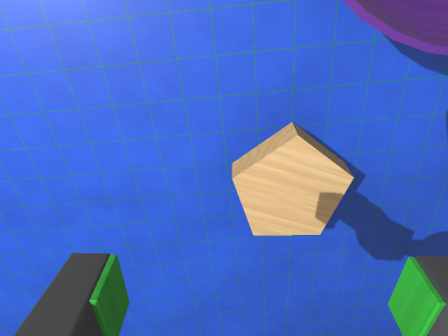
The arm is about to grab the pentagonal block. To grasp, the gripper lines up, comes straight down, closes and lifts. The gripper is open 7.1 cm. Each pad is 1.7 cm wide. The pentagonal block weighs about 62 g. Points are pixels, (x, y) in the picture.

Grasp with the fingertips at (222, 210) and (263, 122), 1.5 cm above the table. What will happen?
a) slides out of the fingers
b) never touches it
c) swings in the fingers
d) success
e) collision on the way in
a
